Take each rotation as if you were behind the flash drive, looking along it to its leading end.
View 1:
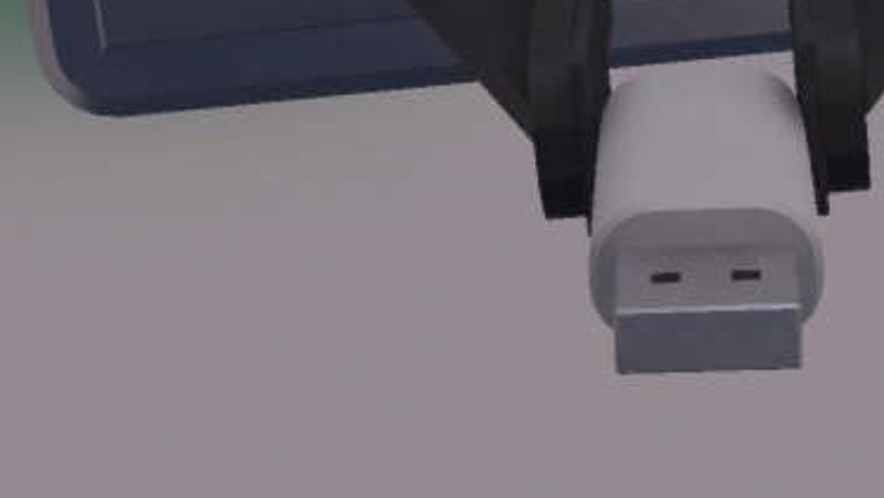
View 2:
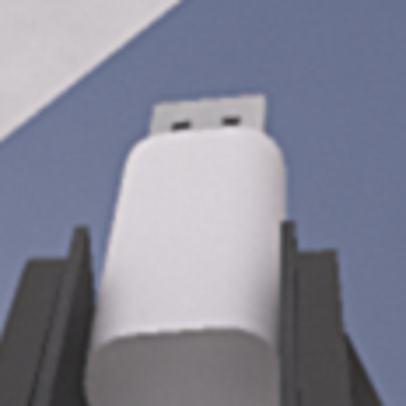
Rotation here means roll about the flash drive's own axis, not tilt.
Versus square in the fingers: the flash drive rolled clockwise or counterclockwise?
Counterclockwise
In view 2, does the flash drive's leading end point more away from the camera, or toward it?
Away
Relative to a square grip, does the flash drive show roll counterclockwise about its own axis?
Yes
